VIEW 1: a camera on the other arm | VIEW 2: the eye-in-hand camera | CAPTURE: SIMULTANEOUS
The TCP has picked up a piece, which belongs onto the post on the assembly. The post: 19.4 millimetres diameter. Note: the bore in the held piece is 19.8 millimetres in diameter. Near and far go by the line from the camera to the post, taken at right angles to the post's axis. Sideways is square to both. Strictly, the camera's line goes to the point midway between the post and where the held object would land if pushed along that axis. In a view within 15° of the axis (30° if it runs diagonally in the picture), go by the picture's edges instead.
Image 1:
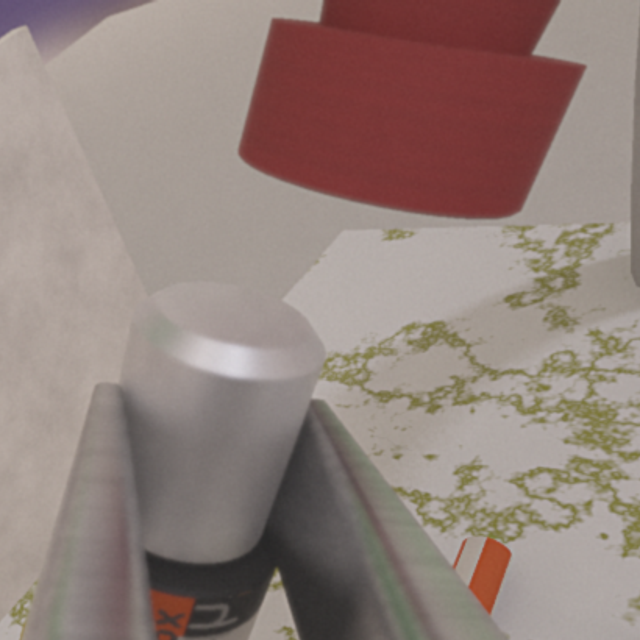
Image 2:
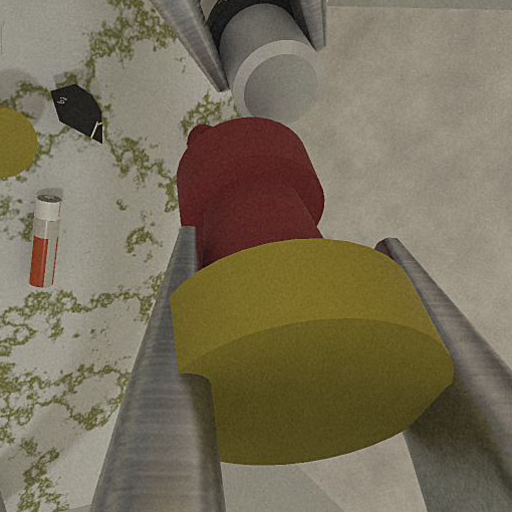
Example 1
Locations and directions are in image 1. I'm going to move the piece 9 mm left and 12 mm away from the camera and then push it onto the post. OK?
No. That move goes the wrong way. Tilt the piece's back end 2.2° towards the camera, pivoting on its leading end. Move the piece 9 mm left and 12 mm towards the camera. Then guide it straight on.
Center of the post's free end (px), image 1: (232, 312)
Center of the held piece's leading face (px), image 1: (372, 178)
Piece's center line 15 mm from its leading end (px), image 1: (430, 11)
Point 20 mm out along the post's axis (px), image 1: (292, 101)
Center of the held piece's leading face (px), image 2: (241, 175)
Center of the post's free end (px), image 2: (280, 90)
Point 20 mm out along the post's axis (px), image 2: (304, 140)
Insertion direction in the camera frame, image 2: [-0.05, -0.68, 0.73]
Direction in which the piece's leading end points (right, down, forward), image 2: [-0.05, -0.71, 0.70]
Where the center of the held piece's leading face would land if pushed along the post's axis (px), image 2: (232, 143)
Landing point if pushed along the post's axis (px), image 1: (331, 293)
